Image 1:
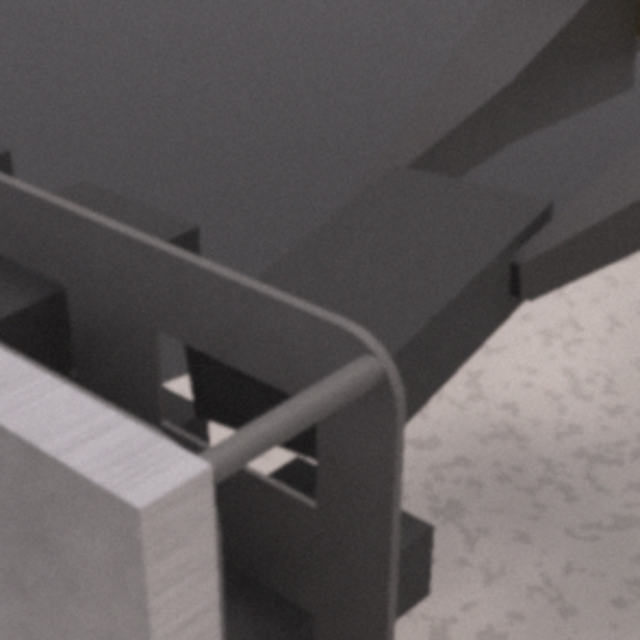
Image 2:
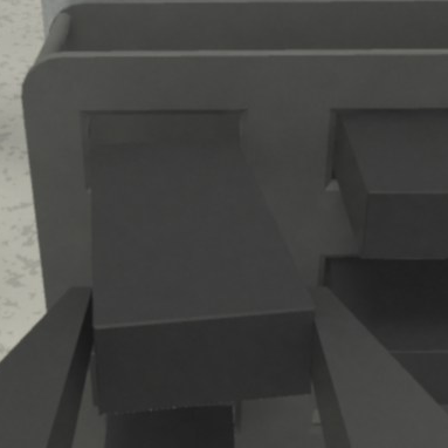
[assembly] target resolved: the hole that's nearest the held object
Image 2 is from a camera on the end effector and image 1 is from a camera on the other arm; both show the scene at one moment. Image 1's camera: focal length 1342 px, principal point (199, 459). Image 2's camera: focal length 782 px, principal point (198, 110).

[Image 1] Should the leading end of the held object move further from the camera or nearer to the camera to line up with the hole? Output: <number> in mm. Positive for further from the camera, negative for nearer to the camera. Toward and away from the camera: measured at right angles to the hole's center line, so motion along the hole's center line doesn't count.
-1.8
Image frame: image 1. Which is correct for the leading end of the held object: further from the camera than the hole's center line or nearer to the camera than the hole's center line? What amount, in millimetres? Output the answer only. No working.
1.8 mm further
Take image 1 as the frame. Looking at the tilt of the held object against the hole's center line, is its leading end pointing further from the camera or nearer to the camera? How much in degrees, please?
2° nearer
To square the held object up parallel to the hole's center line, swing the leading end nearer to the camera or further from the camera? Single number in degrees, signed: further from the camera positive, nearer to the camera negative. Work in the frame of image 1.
2
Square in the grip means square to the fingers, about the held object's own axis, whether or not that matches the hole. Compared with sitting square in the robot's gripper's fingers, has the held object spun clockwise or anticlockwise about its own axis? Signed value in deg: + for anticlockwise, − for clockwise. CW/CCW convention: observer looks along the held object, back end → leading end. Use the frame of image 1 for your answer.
0
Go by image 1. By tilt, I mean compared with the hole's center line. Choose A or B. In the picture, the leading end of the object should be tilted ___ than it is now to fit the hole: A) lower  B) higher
B
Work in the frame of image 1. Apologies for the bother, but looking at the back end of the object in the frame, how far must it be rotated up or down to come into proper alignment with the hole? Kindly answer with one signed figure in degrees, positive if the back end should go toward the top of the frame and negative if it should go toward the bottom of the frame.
-9°
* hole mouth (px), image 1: (242, 410)
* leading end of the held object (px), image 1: (267, 407)
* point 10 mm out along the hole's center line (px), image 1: (279, 388)
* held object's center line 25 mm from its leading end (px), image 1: (339, 341)
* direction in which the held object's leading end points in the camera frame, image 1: [-0.61, 0.55, -0.57]
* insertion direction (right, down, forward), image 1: [-0.72, 0.43, -0.55]
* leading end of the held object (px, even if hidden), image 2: (164, 172)
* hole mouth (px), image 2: (165, 151)
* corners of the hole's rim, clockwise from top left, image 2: (87, 117), (240, 116), (239, 185), (92, 186)
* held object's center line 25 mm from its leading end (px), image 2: (174, 216)
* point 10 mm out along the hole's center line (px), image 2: (163, 170)
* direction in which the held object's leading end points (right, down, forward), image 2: [-0.14, -0.35, 0.93]
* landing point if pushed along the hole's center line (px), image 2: (165, 160)
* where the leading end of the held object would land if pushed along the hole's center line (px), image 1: (242, 422)
